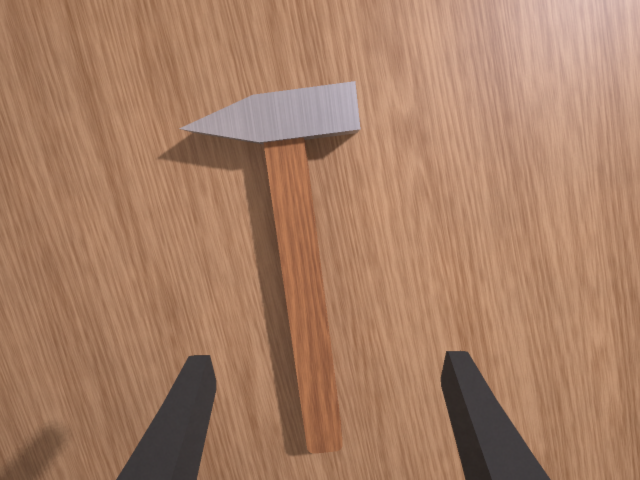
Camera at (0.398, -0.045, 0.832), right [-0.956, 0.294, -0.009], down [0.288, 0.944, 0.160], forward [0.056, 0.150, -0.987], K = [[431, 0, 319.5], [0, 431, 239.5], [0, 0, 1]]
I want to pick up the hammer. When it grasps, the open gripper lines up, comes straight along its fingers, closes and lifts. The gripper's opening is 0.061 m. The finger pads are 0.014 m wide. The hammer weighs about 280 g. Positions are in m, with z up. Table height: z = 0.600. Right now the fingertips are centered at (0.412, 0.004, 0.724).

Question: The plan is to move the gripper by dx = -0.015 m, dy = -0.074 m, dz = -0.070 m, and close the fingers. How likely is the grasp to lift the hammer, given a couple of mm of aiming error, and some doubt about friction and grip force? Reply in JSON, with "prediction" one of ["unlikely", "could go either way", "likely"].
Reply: {"prediction": "unlikely"}
